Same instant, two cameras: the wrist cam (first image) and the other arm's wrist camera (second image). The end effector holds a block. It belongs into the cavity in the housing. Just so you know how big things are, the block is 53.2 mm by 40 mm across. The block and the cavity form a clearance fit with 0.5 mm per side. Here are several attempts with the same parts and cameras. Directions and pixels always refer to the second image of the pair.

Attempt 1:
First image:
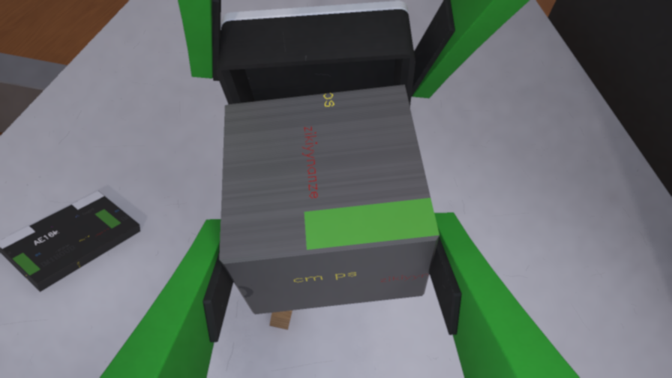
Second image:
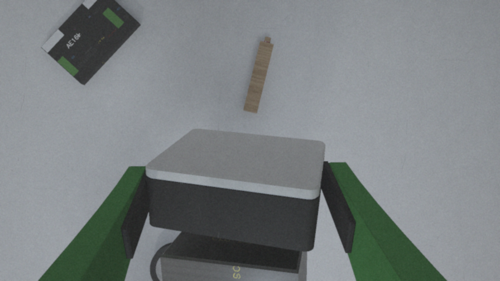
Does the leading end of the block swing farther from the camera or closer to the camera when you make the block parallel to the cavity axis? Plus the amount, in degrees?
4 degrees closer
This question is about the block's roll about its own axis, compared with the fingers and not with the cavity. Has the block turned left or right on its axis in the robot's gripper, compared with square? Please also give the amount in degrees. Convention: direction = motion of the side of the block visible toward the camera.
3 degrees left
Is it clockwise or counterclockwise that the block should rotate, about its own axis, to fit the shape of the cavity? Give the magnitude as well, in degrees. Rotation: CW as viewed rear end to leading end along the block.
0 degrees
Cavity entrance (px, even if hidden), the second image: (242, 206)
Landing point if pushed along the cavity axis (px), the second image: (240, 209)

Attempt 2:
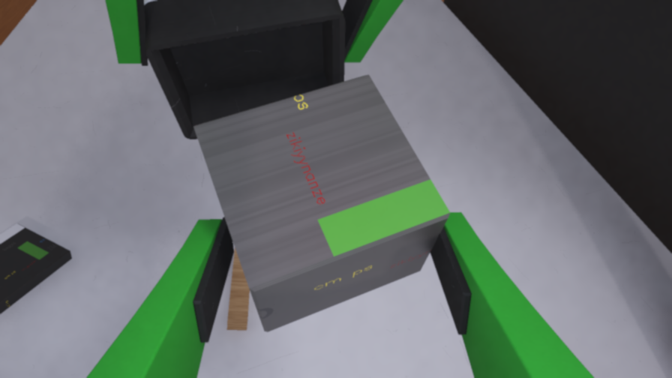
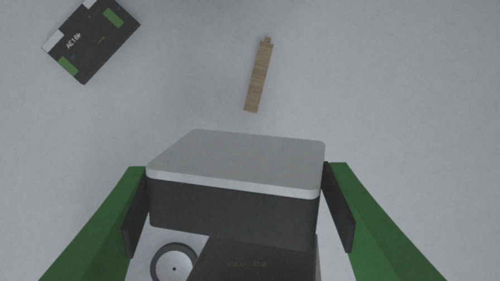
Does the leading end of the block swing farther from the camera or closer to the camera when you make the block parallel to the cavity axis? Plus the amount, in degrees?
2 degrees closer
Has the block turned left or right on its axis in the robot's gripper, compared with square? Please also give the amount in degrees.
2 degrees right
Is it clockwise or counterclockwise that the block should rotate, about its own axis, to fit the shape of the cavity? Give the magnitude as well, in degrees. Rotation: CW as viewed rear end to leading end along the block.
2 degrees counterclockwise
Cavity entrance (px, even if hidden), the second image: (242, 206)
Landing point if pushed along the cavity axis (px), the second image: (255, 208)

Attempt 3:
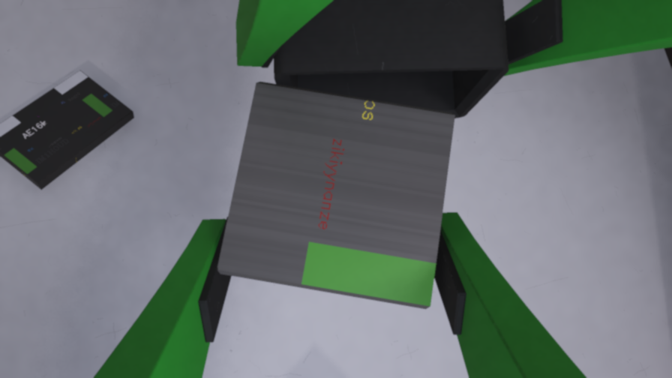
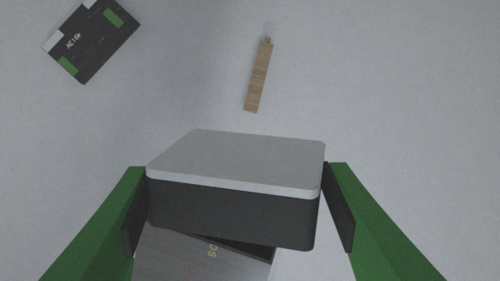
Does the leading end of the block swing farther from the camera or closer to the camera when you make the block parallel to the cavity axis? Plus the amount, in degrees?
0 degrees
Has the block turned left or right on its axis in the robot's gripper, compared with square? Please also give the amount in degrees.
0 degrees
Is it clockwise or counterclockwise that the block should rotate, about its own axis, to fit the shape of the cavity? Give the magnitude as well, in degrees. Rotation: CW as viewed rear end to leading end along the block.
0 degrees
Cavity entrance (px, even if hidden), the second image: (242, 206)
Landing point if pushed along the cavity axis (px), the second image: (220, 202)
